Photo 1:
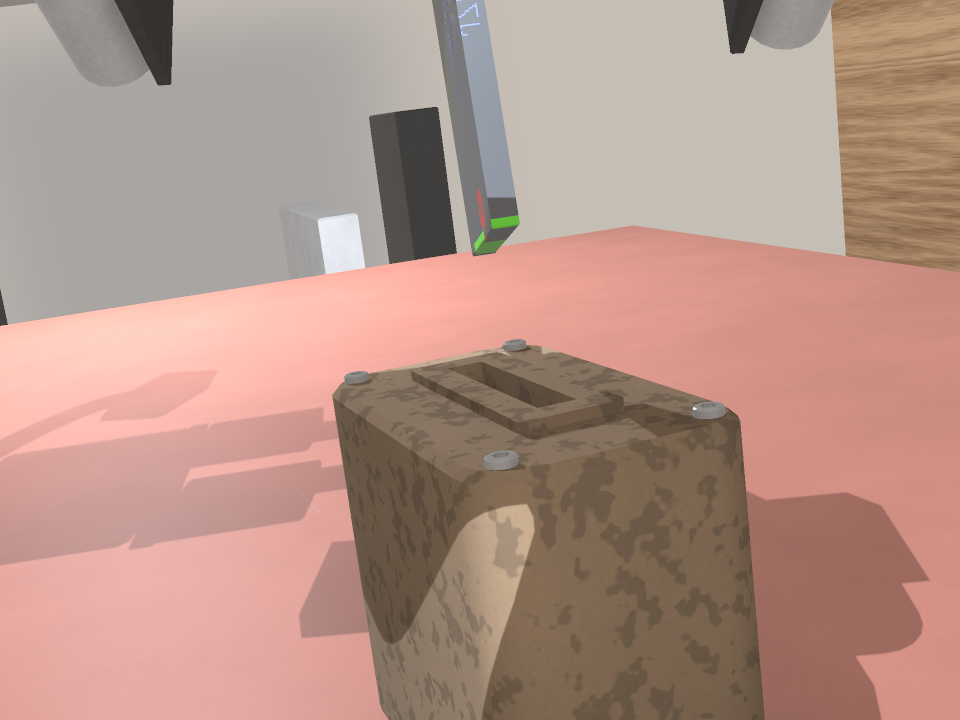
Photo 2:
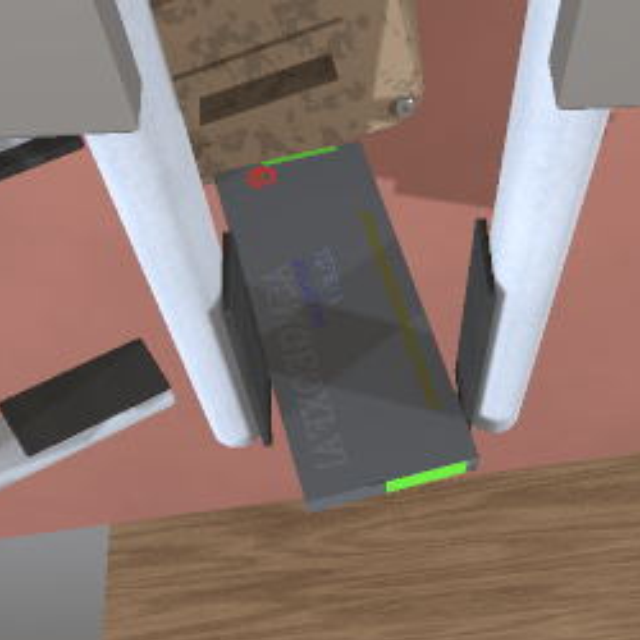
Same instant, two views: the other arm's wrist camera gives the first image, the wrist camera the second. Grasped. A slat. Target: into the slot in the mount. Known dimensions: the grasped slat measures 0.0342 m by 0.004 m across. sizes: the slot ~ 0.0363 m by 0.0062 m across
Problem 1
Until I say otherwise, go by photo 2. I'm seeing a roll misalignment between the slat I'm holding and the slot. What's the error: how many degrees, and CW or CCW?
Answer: 15° CW
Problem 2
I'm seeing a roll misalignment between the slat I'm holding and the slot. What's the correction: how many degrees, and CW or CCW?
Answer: 15° CCW
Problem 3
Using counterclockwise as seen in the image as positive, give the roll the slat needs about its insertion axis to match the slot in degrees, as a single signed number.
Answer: 15
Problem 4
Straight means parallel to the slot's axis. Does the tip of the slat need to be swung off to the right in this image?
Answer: Yes.
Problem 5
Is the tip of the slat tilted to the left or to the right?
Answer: The tip is tilted to the left.
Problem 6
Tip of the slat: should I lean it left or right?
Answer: Right.
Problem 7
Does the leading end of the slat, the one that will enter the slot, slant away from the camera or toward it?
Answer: away
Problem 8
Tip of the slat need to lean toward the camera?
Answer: Yes
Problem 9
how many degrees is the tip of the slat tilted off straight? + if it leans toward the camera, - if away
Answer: -2°
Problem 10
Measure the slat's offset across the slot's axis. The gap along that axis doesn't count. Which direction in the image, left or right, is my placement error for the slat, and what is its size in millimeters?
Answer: Right, 5.7 mm
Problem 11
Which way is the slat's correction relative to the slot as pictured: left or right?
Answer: Left
